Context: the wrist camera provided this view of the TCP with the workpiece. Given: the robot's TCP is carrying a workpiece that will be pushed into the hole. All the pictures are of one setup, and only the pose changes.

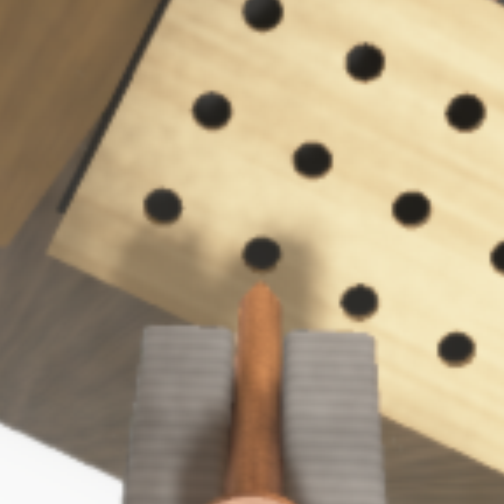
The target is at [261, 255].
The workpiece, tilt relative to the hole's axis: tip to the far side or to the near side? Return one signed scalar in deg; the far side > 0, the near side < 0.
0.0
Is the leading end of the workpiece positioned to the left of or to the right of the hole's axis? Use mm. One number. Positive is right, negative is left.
0.0
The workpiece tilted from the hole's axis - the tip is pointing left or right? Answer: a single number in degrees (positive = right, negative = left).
0.0
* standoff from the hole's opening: 10.1 mm

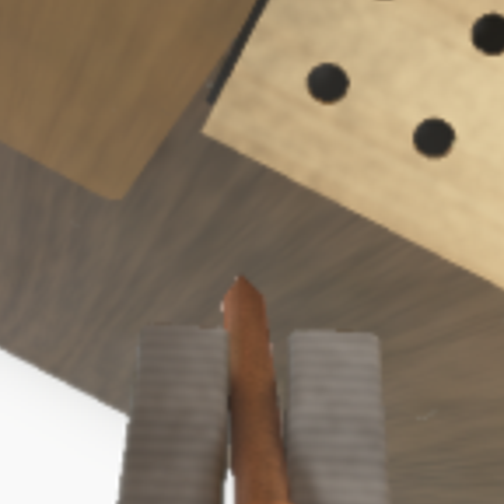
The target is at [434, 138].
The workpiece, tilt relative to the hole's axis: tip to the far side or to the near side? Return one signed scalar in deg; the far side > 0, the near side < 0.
-1.4
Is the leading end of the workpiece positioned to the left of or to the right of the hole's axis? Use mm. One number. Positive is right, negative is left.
-23.5
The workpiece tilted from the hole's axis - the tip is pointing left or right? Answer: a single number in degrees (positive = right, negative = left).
-8.6
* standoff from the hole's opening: 3.5 mm

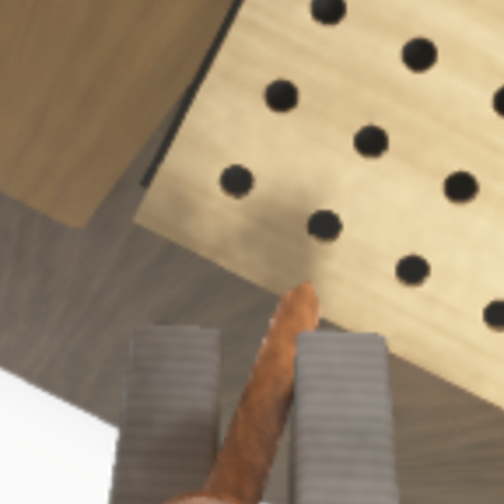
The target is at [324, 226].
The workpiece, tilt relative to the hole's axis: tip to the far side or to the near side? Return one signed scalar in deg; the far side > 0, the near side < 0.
-0.7
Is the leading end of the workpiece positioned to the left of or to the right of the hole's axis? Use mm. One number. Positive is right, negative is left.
-1.8
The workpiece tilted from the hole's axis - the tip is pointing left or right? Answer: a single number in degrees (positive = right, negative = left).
+6.6
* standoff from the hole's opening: 29.9 mm

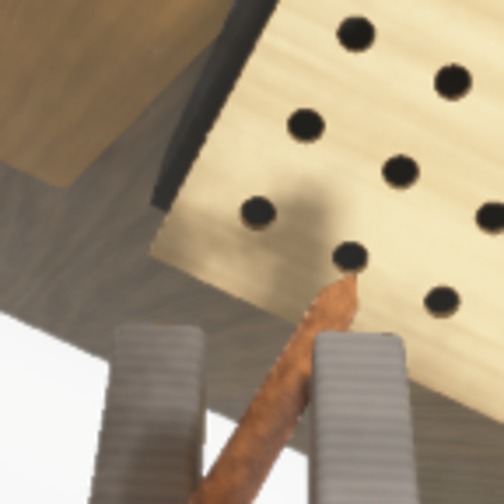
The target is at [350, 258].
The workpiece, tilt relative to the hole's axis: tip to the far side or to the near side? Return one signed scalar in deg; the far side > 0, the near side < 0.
+2.3
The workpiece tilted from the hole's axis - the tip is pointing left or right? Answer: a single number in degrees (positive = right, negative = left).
+16.8
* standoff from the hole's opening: 20.9 mm

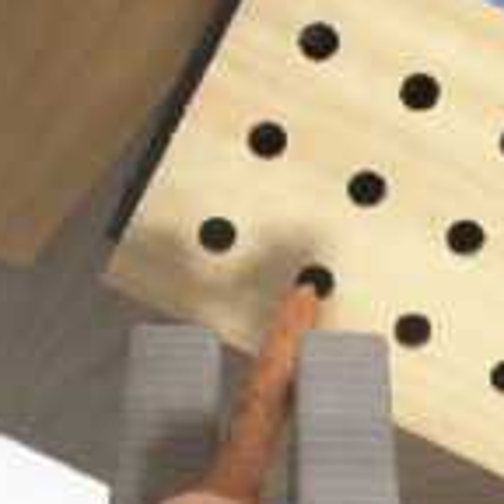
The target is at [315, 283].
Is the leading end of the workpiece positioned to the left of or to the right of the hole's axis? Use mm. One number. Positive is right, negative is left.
-0.8
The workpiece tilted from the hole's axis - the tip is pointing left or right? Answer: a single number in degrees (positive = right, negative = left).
+10.1
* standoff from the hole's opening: 10.6 mm

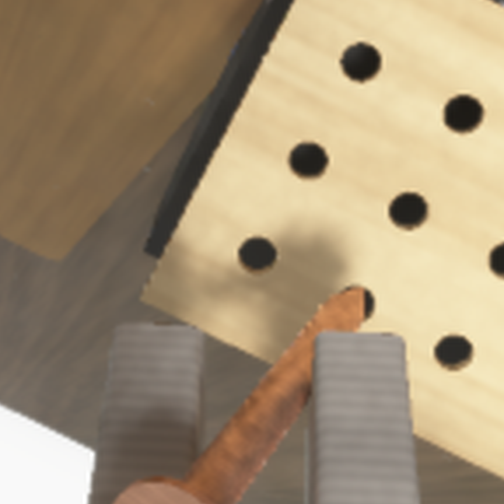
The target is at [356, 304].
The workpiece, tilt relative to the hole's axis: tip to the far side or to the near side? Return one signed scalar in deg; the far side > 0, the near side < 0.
+2.5
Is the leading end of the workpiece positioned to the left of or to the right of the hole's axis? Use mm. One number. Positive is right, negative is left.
+0.9
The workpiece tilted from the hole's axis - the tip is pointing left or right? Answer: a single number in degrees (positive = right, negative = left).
+18.9
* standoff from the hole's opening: 10.4 mm

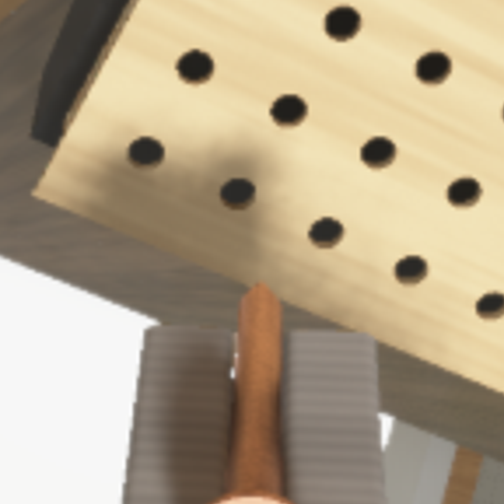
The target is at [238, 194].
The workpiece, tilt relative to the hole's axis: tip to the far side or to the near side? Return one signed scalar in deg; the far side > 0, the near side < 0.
+12.3
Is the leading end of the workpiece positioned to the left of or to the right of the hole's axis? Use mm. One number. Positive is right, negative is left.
+1.3
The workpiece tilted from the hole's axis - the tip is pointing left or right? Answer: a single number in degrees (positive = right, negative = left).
+4.3
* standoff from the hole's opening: 23.5 mm
